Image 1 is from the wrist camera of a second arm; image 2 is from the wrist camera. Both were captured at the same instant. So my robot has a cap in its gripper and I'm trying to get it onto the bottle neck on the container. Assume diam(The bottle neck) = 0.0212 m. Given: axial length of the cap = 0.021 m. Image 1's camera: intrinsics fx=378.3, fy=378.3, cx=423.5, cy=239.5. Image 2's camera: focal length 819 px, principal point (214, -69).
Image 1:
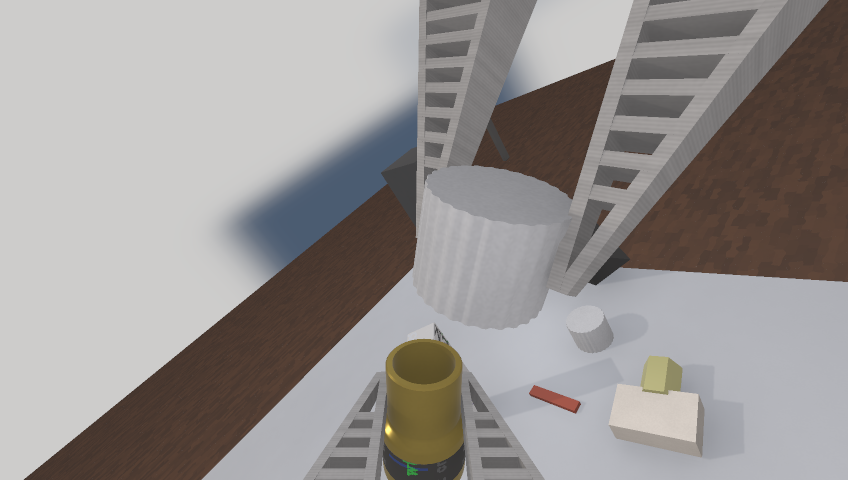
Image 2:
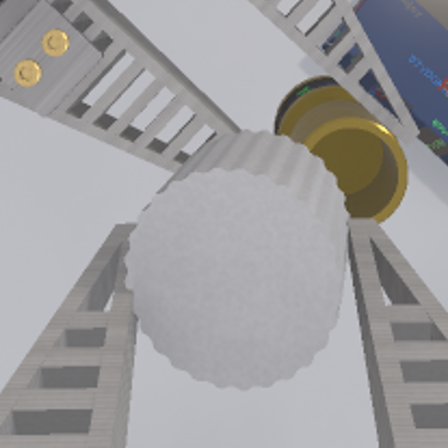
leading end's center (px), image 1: (477, 284)
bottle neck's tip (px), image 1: (423, 361)
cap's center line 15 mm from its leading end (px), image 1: (492, 219)
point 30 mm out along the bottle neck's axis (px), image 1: (423, 262)
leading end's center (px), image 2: (256, 221)
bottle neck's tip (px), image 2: (351, 174)
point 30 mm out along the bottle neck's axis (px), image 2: (379, 230)
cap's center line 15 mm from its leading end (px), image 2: (238, 260)
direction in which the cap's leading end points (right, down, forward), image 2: [0.21, 0.01, 0.98]
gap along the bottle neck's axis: 32.0 mm
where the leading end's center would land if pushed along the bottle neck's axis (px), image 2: (252, 163)
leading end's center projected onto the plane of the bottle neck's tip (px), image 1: (470, 402)

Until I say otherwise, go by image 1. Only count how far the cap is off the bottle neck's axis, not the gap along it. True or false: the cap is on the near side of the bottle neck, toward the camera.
True

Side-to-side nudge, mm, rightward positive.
-12.0 mm

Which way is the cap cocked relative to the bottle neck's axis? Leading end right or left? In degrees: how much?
8° left

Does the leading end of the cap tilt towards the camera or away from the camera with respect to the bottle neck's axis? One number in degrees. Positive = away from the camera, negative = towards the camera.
+7

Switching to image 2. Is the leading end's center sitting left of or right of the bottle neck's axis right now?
left

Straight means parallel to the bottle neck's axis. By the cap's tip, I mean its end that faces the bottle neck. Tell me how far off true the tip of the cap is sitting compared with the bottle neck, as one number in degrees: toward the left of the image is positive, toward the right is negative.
-10°

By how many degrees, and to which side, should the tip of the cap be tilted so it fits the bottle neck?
10° to the left

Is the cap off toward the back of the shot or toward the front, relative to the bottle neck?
Toward the front

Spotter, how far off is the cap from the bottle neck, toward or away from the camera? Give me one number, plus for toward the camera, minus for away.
+7.0 mm
